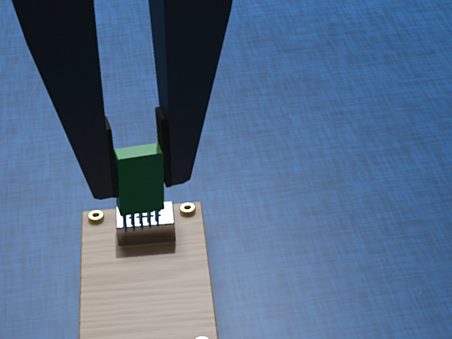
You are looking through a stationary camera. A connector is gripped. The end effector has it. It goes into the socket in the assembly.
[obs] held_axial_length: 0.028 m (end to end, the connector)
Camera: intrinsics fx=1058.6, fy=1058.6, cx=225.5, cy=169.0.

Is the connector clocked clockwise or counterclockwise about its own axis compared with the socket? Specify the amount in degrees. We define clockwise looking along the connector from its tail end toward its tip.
counterclockwise, 11 deg
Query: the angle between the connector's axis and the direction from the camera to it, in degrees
52 deg
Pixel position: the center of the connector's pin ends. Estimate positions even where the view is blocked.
(141, 225)
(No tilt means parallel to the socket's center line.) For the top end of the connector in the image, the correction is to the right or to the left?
left
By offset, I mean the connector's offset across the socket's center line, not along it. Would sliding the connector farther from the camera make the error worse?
No
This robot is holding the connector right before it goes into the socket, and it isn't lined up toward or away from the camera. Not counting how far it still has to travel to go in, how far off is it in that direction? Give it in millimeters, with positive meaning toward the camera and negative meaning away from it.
+36 mm
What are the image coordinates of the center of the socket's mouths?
(144, 214)
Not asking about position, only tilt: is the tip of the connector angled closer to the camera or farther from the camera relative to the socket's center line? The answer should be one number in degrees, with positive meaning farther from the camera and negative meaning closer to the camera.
0
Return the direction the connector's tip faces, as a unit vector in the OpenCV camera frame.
[-0.02, 0.81, 0.58]
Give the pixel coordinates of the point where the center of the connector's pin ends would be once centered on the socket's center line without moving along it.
(139, 158)
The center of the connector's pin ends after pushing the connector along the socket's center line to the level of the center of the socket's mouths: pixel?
(146, 284)
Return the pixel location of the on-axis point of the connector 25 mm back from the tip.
(138, 160)
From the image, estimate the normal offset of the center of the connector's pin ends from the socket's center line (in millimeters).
36 mm
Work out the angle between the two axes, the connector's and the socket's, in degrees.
3 deg
